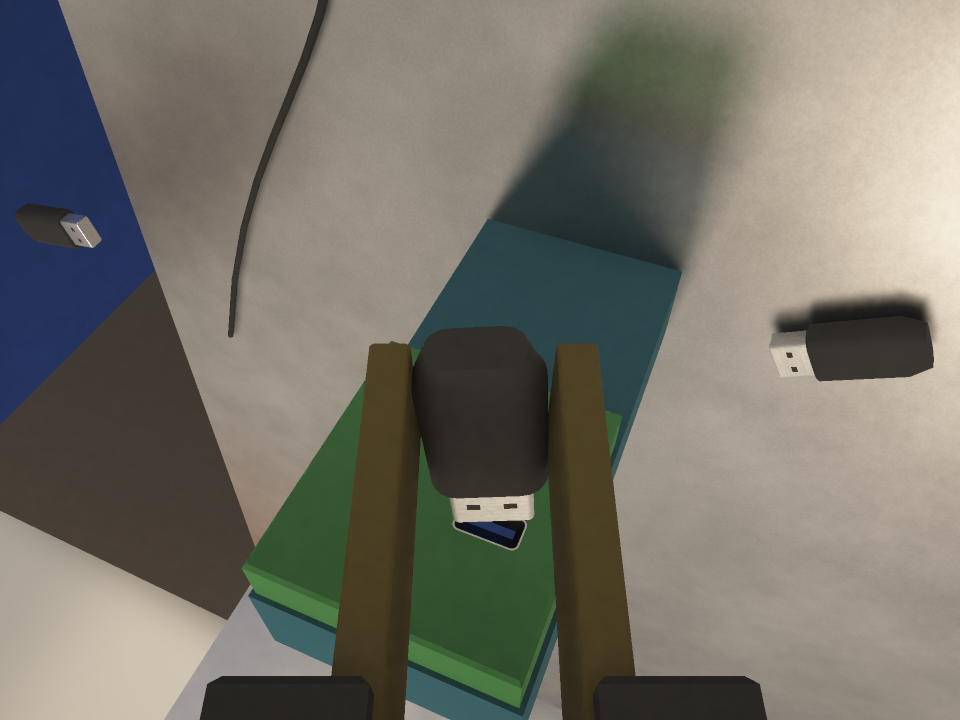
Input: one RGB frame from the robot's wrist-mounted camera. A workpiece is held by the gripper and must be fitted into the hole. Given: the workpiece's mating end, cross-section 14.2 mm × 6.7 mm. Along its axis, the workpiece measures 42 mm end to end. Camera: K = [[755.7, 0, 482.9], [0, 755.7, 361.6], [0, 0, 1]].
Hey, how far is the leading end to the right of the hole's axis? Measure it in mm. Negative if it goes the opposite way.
0.7
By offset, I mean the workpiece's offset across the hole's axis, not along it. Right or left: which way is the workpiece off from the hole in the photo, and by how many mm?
Right, 0.7 mm
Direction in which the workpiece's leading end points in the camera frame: [0.07, 0.65, 0.76]
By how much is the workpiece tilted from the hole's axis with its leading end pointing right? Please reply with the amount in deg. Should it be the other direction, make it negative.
4
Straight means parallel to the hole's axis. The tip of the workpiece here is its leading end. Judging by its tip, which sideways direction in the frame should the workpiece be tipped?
Left
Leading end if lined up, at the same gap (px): (490, 451)
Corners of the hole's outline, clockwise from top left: (465, 499), (526, 522), (515, 550), (452, 526)
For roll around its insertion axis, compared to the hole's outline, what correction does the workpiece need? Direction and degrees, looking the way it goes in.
Clockwise 23°
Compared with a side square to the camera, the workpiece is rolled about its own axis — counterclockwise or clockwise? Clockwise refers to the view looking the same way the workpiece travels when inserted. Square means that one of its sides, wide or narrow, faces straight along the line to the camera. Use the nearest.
Clockwise
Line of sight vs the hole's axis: 27 degrees
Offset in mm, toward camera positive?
11.2 mm
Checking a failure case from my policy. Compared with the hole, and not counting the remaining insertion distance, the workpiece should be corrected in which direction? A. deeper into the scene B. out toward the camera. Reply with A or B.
A
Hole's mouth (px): (489, 524)
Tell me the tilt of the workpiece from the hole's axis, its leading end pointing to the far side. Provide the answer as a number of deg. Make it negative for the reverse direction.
-1
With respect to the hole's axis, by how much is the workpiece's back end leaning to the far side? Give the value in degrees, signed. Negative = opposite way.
1
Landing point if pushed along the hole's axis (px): (492, 573)
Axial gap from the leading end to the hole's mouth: 29.0 mm
